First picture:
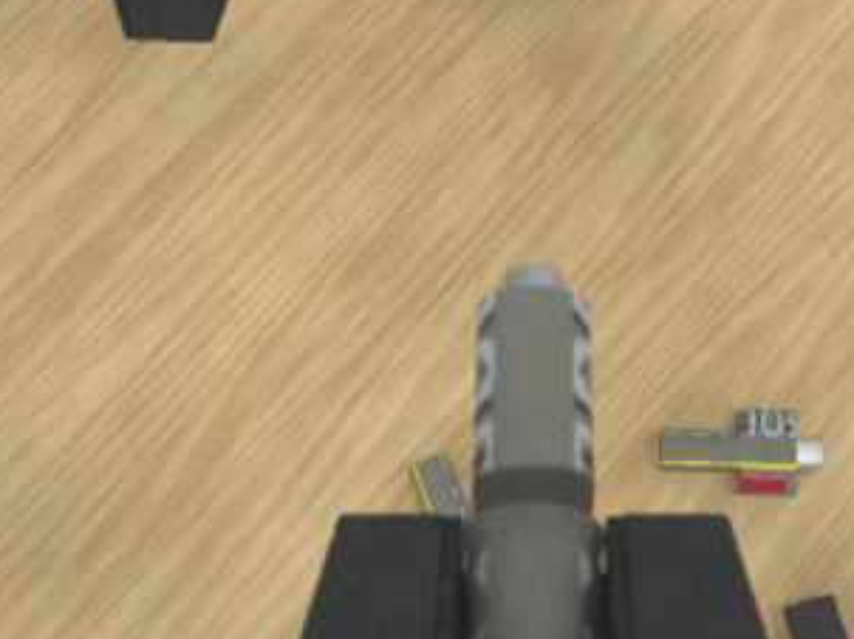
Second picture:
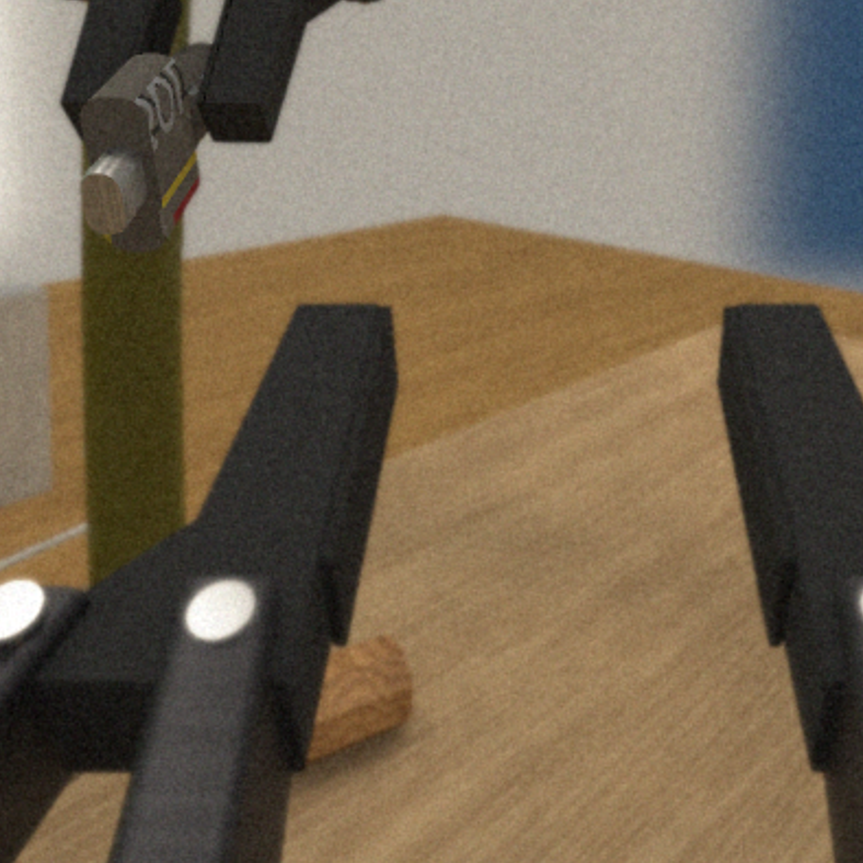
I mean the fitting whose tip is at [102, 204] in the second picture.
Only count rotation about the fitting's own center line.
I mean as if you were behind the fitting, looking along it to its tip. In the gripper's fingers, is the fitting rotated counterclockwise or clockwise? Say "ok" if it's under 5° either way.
ok
